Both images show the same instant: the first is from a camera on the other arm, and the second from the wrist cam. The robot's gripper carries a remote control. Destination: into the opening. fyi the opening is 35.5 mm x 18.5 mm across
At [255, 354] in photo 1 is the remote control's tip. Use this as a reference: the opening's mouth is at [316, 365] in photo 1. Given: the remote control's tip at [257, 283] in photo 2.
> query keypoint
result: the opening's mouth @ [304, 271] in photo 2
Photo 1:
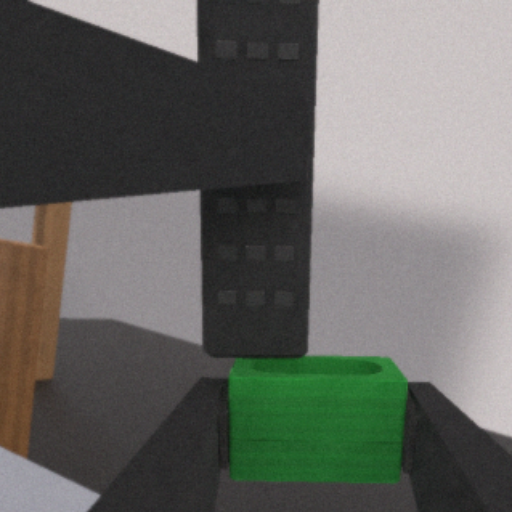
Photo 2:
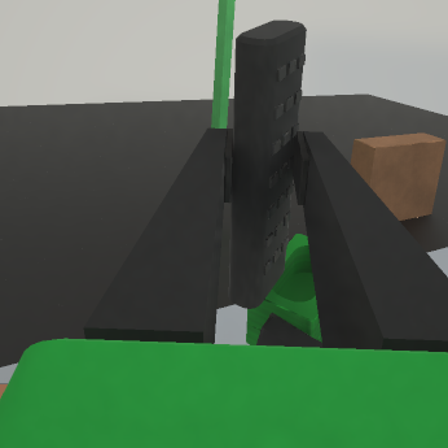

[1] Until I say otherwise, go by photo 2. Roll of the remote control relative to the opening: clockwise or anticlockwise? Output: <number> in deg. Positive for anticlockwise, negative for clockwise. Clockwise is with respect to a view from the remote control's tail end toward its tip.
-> +3

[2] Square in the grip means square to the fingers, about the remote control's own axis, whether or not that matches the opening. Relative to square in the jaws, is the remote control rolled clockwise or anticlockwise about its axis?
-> clockwise

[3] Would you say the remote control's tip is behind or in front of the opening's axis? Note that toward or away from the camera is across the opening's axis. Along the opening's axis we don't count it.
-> in front

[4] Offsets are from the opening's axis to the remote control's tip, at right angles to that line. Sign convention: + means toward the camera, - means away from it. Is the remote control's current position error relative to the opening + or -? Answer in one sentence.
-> The error is +.
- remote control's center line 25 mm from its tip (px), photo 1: [256, 266]
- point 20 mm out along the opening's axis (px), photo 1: [318, 291]
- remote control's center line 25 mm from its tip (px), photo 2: [260, 231]
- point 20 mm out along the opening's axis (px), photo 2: [309, 231]
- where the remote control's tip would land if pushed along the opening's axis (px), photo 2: [257, 284]
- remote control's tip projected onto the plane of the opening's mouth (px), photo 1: [255, 355]
